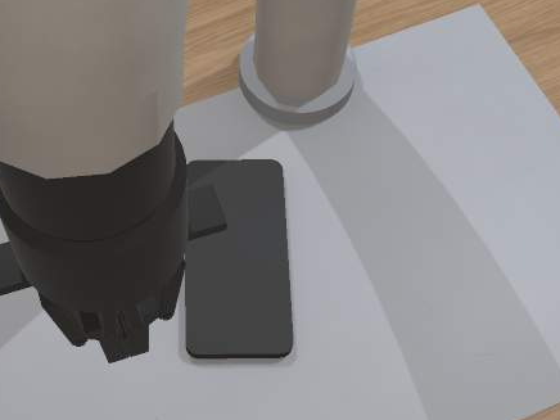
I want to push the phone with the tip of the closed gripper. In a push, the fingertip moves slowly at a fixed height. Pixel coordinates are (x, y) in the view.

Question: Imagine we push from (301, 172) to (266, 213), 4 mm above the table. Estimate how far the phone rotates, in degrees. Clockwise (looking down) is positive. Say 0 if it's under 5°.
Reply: -16
